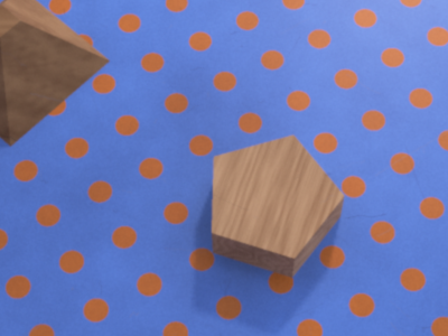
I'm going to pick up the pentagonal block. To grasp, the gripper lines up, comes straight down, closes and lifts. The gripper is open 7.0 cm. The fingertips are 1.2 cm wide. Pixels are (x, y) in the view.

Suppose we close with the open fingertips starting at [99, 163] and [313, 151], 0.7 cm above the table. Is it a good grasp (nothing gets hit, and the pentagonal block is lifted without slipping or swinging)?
No.
